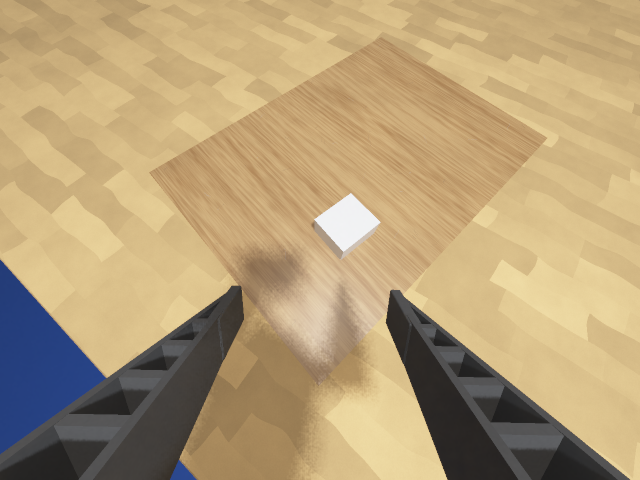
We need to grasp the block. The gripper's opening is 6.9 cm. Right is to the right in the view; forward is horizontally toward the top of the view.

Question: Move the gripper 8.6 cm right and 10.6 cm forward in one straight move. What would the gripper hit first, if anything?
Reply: Nothing

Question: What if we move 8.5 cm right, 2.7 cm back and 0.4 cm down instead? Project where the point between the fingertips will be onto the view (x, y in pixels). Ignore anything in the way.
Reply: (500, 367)

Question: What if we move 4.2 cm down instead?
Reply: (315, 311)

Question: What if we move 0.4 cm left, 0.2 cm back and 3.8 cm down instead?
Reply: (309, 315)

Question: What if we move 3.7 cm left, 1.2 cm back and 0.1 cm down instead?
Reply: (235, 331)
